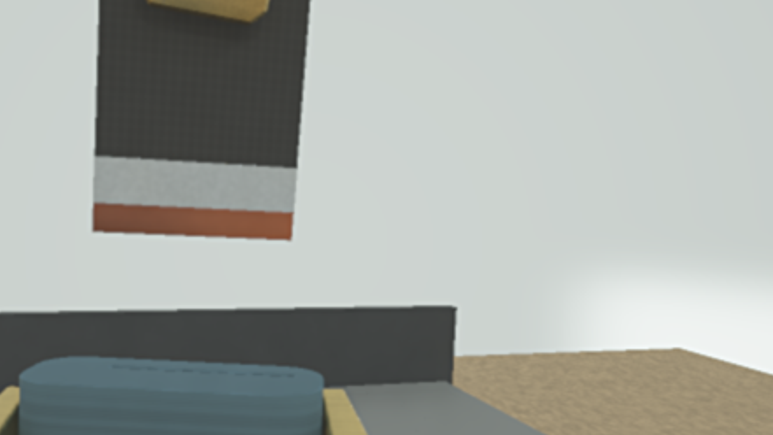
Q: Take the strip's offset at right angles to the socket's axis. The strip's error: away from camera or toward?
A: Toward the camera.
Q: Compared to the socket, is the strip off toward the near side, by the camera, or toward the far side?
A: Toward the near side, 10.0 mm.
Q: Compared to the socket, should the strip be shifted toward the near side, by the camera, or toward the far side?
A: Toward the far side, 10.0 mm.
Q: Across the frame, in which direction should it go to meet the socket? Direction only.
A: right
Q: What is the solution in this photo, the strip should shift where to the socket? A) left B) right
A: B
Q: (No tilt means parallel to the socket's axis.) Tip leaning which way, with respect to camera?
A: Away from the camera.
